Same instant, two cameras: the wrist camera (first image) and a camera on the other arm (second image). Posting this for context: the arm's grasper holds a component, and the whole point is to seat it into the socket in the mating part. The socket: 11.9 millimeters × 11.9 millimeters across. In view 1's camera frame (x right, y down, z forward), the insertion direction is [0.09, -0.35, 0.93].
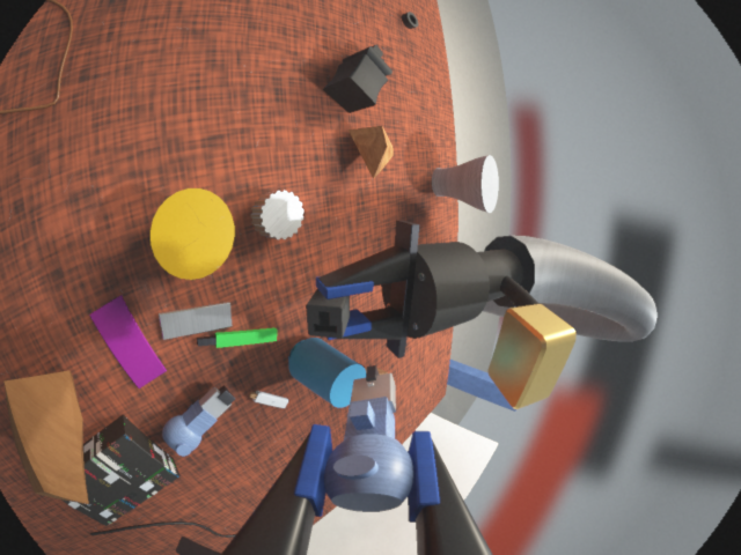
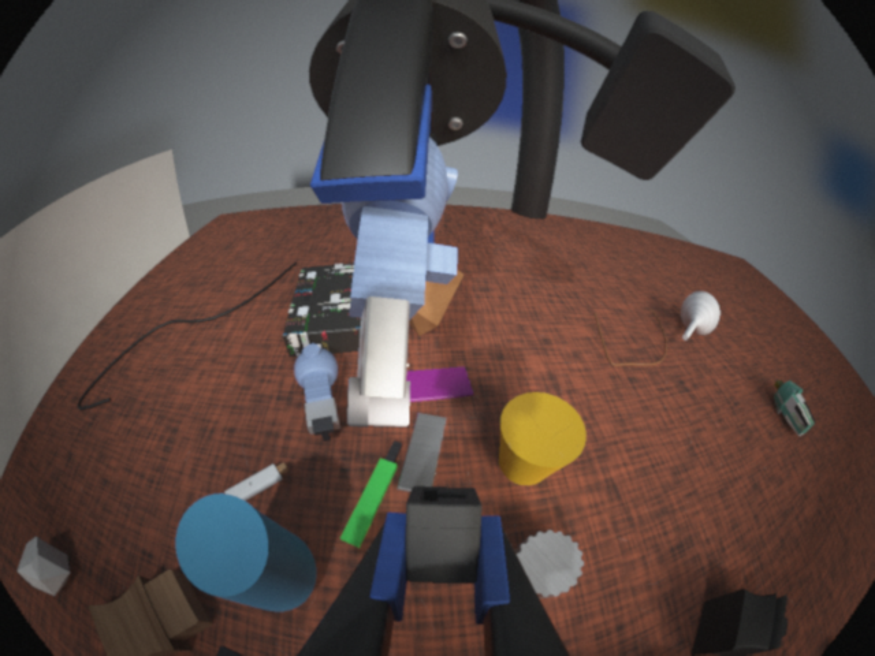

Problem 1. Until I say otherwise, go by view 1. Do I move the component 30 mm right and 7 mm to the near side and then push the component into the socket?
Not yet. That move goes the wrong way. Turn the component 18° clockwise, as seen from its tail end. Shift the component 30 mm left and 7 mm to the near side. Then slide it straight in.
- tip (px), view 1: [374, 374]
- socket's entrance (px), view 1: [324, 322]
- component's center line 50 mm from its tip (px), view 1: [368, 470]
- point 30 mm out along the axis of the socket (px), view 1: [307, 357]
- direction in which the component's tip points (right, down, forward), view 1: [0.05, -0.35, 0.93]
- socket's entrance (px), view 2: [444, 494]
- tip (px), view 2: [377, 424]
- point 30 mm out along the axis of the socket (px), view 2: [446, 389]
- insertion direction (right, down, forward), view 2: [-0.03, 0.97, -0.24]
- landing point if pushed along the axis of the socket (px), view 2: [375, 529]
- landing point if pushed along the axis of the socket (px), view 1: [377, 347]

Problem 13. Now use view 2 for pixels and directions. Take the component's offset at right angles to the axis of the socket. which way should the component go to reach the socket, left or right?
right

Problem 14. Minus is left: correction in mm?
15 mm
